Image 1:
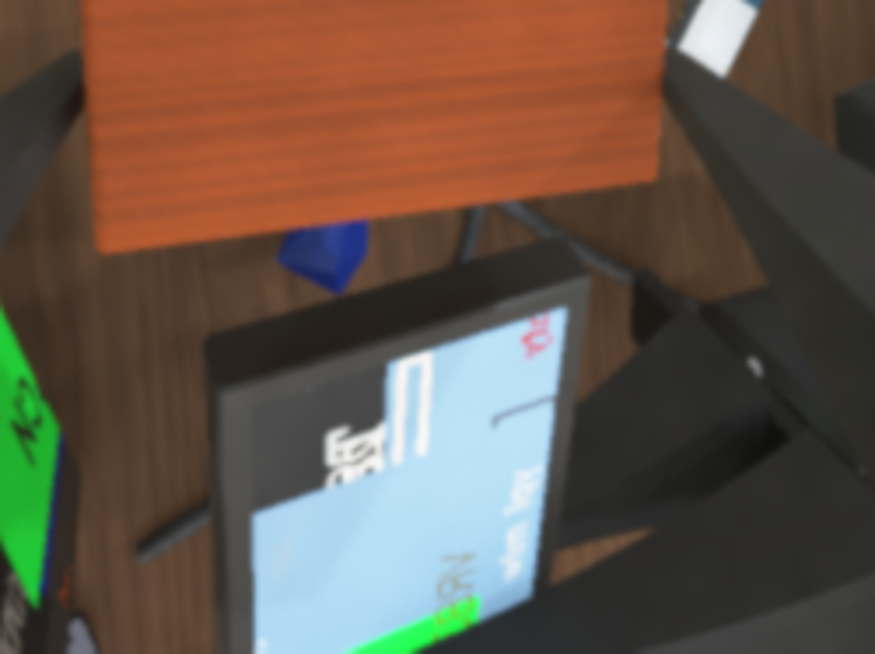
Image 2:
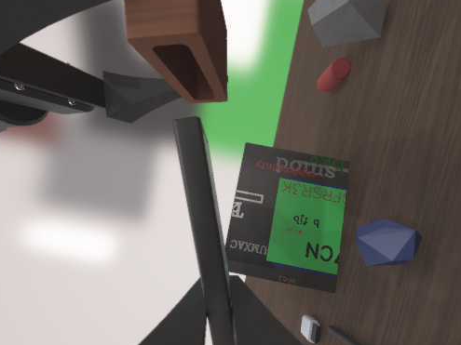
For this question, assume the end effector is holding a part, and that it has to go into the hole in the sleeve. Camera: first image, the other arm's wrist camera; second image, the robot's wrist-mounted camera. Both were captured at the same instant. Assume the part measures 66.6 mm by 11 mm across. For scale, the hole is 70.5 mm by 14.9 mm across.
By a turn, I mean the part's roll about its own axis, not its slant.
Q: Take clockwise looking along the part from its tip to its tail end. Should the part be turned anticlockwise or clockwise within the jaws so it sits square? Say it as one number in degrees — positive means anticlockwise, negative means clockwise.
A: 0
